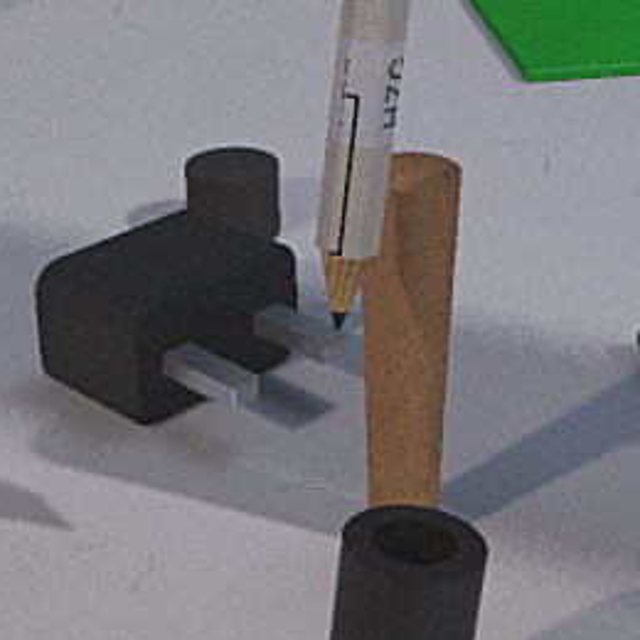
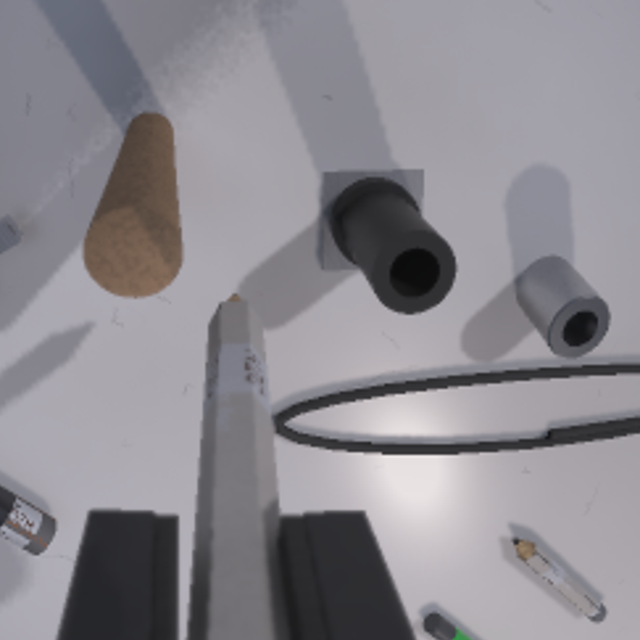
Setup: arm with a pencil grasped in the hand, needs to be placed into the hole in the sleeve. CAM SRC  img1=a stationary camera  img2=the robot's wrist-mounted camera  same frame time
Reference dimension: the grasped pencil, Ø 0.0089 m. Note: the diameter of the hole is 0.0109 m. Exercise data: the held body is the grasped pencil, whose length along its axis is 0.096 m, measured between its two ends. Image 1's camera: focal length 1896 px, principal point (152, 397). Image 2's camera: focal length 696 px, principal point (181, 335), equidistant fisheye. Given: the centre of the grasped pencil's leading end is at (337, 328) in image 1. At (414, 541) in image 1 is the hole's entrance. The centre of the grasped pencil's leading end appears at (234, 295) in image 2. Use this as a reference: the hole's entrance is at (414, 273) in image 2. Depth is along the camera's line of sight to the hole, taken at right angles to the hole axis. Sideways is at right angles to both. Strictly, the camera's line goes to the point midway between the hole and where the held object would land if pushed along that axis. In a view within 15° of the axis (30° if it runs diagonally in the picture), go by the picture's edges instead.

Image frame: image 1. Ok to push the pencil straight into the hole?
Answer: No. Tilt the pencil's rear end 3° nearer to the camera, pivoting on its leading end. Shift the pencil 13.5 mm to the right and 35.0 mm nearer to the camera. Then slide it straight in.
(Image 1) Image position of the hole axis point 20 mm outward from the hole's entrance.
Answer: (434, 400)
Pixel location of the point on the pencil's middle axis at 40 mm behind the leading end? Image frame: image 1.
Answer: (370, 46)
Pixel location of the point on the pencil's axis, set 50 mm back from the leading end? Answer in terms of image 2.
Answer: (237, 458)
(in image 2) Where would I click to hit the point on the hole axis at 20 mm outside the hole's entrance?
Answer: (446, 315)
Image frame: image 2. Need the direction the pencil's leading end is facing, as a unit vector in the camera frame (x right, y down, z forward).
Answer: [0.06, -0.43, 0.90]
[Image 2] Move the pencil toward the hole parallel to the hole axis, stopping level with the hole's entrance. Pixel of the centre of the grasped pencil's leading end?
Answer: (231, 271)
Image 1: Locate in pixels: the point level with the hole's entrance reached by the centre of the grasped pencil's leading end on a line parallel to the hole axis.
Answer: (329, 404)
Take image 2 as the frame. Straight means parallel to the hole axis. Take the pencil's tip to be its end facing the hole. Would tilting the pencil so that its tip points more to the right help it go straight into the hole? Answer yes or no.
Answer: no
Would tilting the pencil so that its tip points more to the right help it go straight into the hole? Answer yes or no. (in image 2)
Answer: no
